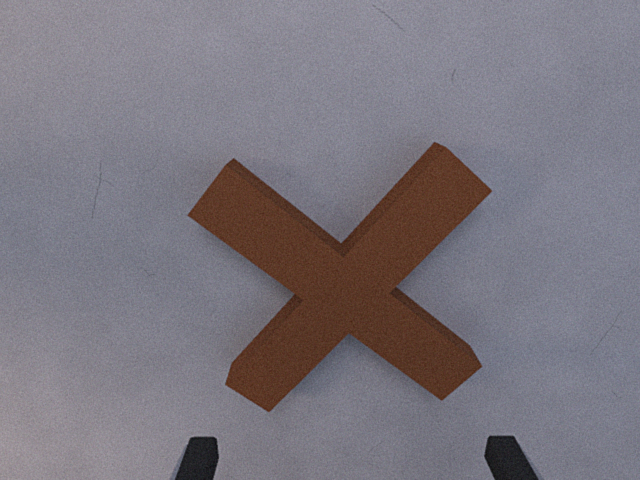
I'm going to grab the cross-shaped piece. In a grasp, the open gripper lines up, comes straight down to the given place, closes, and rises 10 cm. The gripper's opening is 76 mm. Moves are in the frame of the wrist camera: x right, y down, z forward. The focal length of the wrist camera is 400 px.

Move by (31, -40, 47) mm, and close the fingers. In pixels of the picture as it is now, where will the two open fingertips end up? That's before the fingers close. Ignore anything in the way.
(324, 288) and (513, 287)

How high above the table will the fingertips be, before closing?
7 mm

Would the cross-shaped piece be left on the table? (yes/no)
yes
